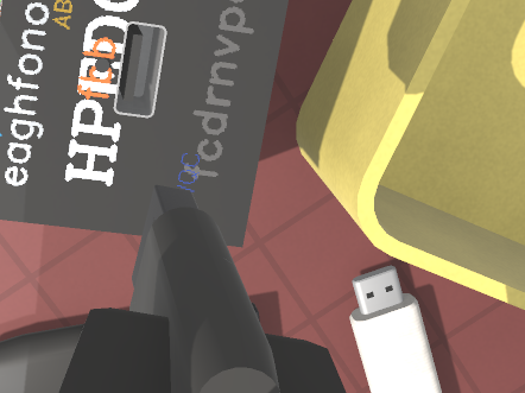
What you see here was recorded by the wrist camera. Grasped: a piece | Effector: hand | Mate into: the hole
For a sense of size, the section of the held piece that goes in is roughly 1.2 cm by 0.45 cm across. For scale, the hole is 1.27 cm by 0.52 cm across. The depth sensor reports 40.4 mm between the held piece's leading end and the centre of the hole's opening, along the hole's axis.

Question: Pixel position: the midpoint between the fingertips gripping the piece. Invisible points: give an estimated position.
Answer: [204, 335]

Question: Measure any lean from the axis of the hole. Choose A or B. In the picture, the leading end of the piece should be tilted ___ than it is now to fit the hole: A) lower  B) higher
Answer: A

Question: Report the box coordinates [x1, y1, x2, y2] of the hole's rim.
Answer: [115, 23, 165, 116]

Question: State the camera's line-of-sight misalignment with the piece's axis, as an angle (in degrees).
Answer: 22

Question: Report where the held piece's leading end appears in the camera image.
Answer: [161, 235]

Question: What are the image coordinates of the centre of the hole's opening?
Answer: [140, 70]

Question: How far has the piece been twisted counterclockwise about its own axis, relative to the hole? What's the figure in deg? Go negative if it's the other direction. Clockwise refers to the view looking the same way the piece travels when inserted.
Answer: -4

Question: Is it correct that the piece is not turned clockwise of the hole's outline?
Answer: No

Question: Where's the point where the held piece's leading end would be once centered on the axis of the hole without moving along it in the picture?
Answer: [174, 143]

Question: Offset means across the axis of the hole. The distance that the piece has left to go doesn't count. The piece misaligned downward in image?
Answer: Yes

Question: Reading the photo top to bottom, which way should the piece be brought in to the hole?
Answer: Toward the top

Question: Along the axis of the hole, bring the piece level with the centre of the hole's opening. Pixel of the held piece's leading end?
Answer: [130, 145]
